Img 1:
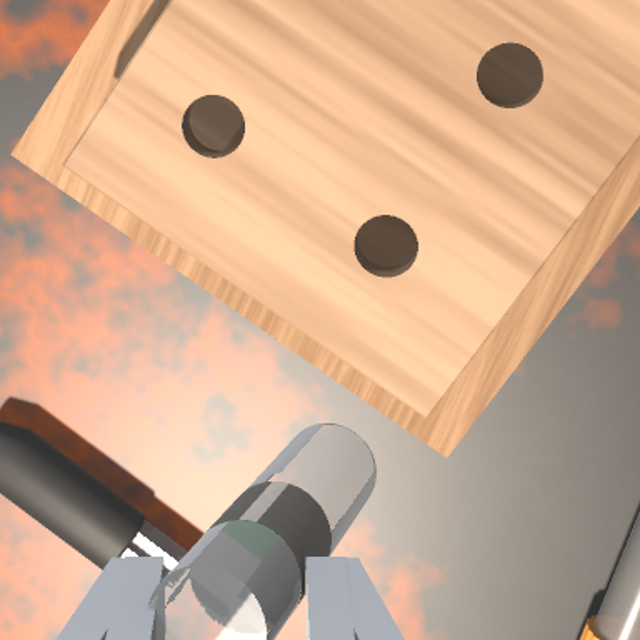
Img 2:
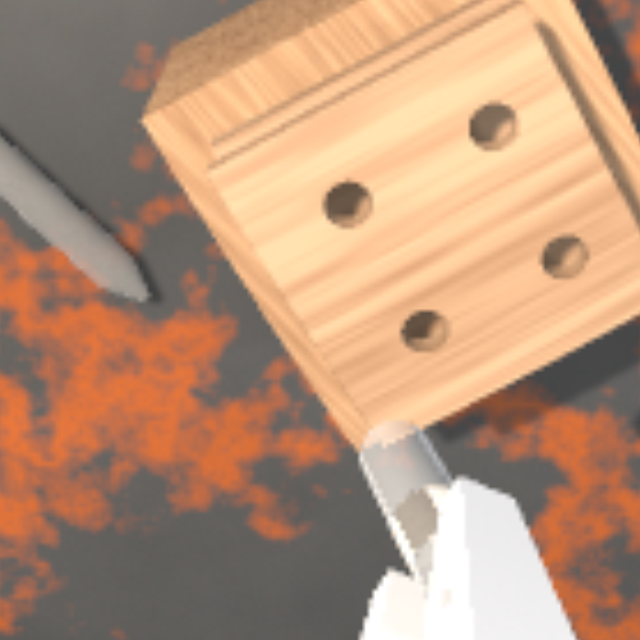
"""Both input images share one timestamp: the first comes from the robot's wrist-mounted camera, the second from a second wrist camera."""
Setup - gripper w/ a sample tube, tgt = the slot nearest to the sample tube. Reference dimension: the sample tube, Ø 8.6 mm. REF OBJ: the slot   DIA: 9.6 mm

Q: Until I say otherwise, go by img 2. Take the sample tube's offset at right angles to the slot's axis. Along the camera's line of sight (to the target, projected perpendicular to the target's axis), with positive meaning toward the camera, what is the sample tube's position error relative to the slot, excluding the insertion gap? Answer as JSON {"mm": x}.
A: {"mm": -0.7}
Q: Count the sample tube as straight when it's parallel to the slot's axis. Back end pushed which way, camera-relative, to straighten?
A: Away from the camera.
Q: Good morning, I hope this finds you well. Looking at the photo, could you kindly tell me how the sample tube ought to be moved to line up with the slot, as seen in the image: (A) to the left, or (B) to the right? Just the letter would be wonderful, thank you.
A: A
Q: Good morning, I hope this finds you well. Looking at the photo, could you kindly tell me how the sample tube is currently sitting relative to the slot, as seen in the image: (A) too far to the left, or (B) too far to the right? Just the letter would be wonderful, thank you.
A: B
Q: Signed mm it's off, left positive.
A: -0.9 mm
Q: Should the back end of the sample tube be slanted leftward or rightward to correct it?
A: It should be slanted leftward.
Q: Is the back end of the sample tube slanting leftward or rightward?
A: It slants rightward.
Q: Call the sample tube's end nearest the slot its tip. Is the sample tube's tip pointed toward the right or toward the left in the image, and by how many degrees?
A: Toward the left, 9°
